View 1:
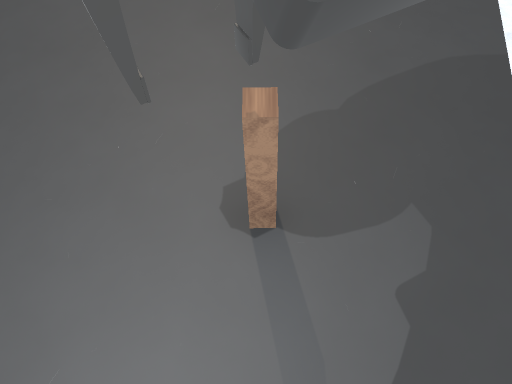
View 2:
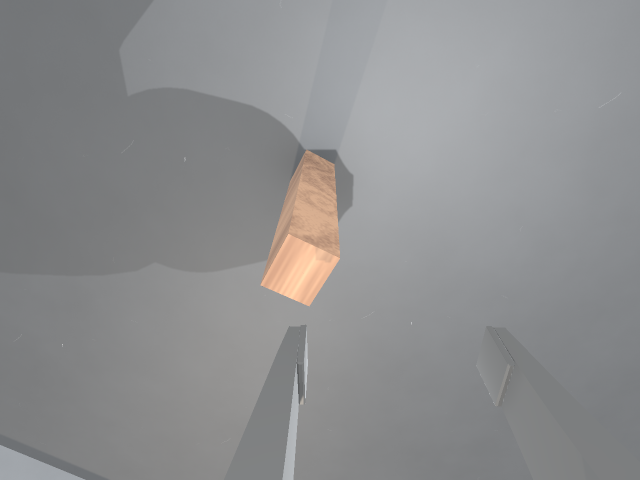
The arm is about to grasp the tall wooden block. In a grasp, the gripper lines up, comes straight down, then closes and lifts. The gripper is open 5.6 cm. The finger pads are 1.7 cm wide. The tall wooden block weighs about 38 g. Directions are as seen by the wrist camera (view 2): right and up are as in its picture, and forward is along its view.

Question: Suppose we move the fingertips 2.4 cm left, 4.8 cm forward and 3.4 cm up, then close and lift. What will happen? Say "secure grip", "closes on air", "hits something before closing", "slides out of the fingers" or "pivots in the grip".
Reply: secure grip

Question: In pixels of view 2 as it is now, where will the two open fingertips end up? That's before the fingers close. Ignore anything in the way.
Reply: (259, 240) and (382, 240)

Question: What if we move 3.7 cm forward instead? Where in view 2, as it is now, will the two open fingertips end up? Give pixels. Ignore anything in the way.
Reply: (309, 319) and (441, 320)

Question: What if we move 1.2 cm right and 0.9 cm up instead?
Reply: (343, 316) and (516, 317)
